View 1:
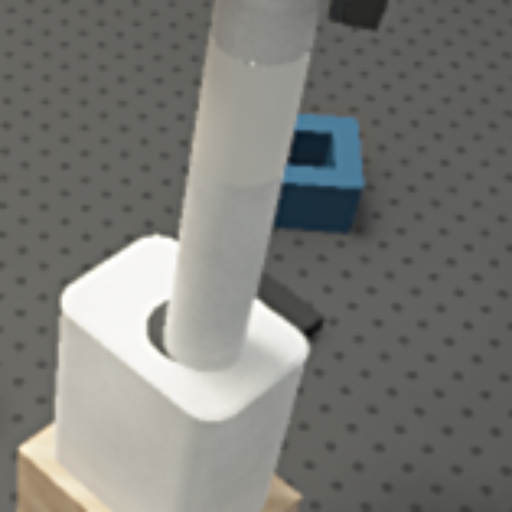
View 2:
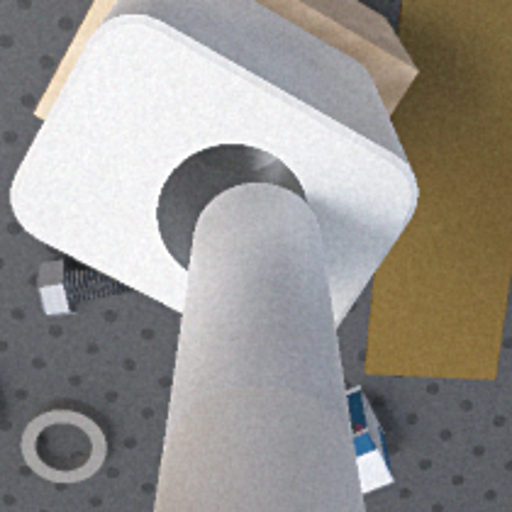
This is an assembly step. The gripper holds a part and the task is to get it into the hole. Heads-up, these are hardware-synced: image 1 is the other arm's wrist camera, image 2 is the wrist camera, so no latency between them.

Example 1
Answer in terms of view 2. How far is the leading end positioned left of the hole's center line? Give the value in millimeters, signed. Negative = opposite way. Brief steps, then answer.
Leading end at x=257, y=240, hole at x=232, y=216
Gap along the axis ≈ 0.1 mm
Pushed straight in, it lands at x=257, y=239
Its miss has a component of 25.4 px right
Scale that way ≈ 7.43 px/mm
Offset = 25.4 / 7.43 = 3.4 mm
So: -3.4
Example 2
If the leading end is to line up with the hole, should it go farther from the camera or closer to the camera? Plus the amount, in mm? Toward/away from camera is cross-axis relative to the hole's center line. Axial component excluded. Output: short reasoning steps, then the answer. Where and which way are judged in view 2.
View 2: leading end at x=257, y=240, hole at x=232, y=216
View 1: leading end at x=203, y=344, hole at x=191, y=330
Let g be the gap along the axis, d the offset away from view 2's camera, and s the offset to the right in view 2
s ≈ 3.4 mm
In view 2 it looks 3.1 mm out along the axis: 0.36 g + 0.93 d - 0.03 s = 3.1
In view 1 it looks -2.6 mm out along the axis: 0.68 g - 0.73 d - 0.09 s = -2.6
Solving: g = 0.2 mm, d = 3.4 mm
So: Closer, 3.4 mm
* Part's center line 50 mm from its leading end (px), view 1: x=236, y=166
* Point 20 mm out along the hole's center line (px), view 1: x=203, y=265
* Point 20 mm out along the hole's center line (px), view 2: x=229, y=278
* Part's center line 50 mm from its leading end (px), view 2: x=259, y=453
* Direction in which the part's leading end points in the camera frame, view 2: [-0.02, -0.33, 0.94]
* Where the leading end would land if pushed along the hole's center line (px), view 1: x=203, y=345
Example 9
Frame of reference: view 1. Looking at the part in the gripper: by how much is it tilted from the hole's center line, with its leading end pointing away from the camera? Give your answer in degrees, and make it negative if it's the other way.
0
